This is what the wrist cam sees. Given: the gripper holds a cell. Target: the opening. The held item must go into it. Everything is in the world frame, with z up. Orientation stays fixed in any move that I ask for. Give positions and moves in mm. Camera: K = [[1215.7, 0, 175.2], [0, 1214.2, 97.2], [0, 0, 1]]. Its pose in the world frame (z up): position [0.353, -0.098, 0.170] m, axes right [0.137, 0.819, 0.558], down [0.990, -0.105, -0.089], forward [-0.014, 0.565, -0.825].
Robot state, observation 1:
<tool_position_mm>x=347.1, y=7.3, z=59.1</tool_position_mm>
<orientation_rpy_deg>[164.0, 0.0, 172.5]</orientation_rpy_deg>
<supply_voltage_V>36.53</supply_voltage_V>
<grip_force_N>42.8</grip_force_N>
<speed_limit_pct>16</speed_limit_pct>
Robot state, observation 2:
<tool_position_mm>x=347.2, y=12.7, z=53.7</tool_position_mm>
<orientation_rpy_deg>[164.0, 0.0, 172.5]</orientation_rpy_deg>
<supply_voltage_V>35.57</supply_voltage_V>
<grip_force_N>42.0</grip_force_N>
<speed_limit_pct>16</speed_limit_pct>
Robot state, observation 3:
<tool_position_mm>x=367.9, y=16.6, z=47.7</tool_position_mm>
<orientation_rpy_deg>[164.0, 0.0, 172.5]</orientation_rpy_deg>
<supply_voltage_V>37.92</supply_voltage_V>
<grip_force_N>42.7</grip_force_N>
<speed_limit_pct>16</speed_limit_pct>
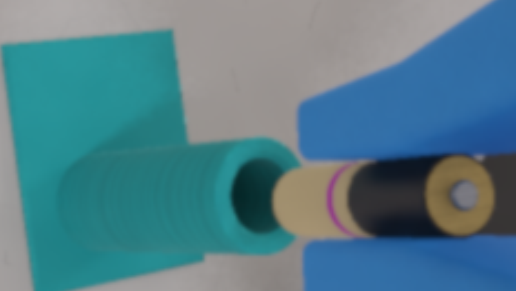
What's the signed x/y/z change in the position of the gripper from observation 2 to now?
x=20.7, y=3.9, z=-6.0
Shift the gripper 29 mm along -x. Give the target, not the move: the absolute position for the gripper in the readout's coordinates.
x=338.9, y=16.6, z=47.7
